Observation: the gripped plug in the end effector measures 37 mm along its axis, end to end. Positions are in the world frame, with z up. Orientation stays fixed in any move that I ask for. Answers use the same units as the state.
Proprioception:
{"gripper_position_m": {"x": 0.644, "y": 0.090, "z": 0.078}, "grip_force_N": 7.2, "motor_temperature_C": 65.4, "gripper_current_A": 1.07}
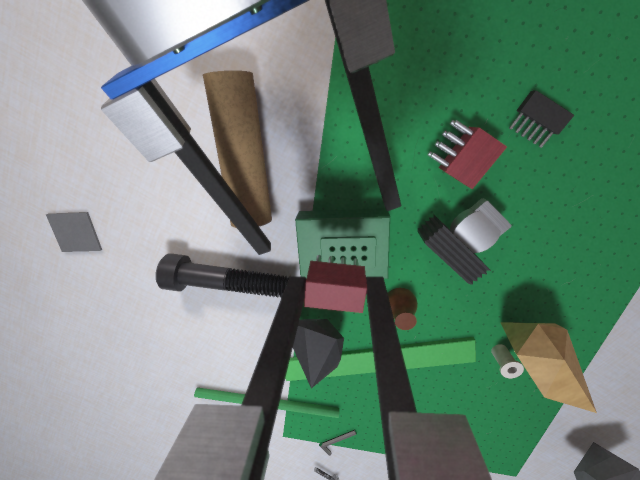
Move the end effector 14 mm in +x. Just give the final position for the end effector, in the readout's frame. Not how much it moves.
{"x": 0.658, "y": 0.090, "z": 0.078}
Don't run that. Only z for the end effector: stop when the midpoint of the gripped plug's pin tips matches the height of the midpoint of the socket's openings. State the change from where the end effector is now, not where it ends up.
{"x": 0.000, "y": 0.000, "z": -0.030}
